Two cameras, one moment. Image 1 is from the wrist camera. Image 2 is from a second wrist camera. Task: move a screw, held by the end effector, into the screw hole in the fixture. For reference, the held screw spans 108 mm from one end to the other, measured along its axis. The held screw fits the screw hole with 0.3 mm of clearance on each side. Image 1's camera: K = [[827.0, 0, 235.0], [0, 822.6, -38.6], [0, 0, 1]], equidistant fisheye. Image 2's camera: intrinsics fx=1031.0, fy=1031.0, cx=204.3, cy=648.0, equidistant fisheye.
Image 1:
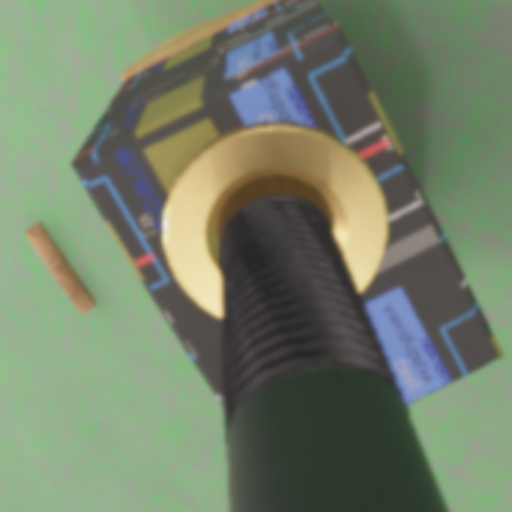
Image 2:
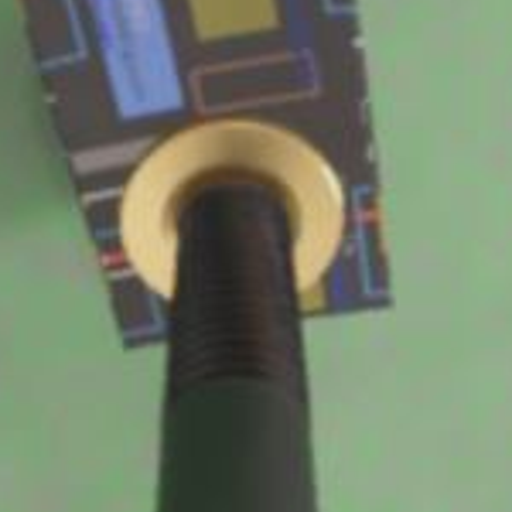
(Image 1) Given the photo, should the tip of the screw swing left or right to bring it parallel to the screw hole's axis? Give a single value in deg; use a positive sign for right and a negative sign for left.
2
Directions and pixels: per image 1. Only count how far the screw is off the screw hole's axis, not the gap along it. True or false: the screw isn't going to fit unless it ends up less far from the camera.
True
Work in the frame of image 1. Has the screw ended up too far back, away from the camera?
Yes
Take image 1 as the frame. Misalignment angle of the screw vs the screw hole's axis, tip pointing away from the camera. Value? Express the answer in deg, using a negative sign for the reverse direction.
1
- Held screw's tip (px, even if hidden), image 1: (277, 246)
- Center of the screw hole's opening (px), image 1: (276, 234)
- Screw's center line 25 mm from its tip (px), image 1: (291, 313)
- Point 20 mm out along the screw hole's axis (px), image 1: (283, 284)
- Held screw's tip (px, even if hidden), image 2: (234, 228)
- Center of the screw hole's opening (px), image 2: (231, 224)
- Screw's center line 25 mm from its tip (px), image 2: (235, 307)
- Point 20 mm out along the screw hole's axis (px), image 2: (236, 282)
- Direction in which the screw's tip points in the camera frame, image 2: [0.02, -0.79, 0.62]
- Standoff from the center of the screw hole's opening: 3 mm
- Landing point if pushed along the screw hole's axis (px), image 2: (233, 219)
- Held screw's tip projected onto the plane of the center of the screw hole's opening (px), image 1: (276, 239)
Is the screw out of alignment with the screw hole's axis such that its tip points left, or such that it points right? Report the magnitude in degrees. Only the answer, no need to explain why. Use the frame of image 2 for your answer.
2° right
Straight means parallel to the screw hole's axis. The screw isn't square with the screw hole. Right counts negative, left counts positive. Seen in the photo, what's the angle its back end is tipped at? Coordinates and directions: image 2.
2°
